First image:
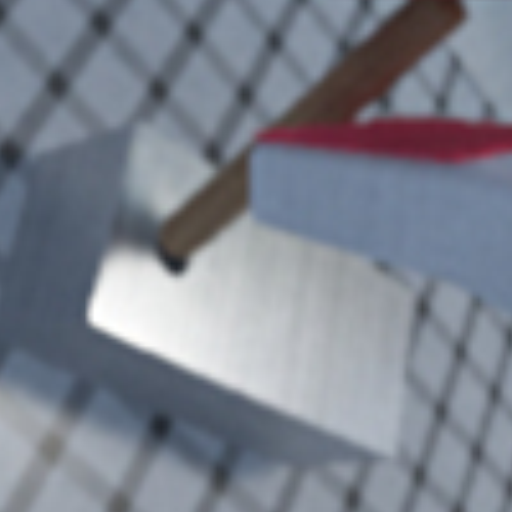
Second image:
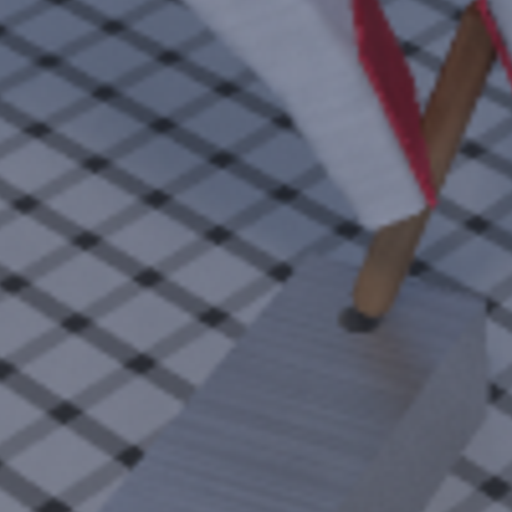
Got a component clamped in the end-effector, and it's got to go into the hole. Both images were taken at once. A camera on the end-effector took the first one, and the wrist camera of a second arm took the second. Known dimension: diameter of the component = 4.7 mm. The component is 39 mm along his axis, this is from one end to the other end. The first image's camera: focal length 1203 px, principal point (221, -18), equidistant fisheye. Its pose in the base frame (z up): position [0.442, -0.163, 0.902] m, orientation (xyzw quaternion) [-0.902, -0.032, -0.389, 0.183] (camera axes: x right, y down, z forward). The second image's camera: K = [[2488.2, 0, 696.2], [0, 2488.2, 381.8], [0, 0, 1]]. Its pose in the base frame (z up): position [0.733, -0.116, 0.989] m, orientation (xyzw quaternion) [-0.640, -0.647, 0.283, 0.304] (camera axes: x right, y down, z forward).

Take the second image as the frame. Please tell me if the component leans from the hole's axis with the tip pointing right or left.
Left

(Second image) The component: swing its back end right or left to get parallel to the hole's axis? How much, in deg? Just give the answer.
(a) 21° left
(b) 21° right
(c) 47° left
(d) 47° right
a

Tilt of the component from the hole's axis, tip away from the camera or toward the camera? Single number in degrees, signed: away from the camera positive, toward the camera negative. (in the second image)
0

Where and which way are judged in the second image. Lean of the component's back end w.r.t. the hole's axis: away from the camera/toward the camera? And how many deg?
0°

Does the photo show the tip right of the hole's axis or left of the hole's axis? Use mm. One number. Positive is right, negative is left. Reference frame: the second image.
+0.8
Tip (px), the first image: (169, 245)
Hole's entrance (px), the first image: (174, 253)
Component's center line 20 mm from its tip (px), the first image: (298, 133)
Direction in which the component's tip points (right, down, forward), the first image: [-0.60, 0.62, 0.50]
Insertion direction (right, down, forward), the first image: [-0.71, 0.31, 0.63]
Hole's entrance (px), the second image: (360, 318)
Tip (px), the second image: (367, 311)
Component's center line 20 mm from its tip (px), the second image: (426, 166)
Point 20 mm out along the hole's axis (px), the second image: (349, 168)
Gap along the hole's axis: 0.3 mm
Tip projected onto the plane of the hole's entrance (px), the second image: (367, 313)
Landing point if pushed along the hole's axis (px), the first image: (167, 246)
